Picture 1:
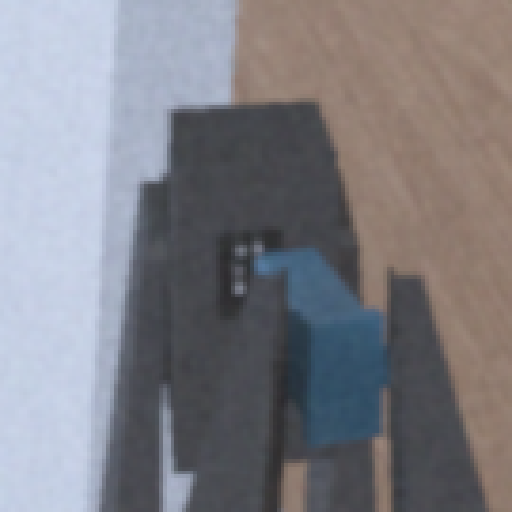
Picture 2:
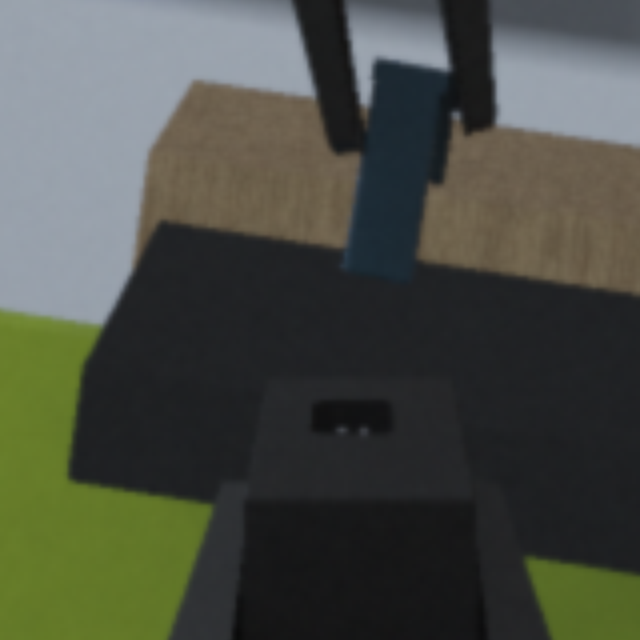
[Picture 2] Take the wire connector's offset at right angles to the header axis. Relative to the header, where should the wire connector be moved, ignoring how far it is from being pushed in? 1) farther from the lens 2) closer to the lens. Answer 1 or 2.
2
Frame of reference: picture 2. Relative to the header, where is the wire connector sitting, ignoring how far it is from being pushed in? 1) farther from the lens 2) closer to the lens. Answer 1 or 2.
1
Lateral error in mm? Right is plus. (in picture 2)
2.3 mm
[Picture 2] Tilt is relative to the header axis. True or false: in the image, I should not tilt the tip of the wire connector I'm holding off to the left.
True
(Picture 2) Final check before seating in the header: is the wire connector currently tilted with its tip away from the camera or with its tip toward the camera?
It is tilted with its tip 4° toward the camera.
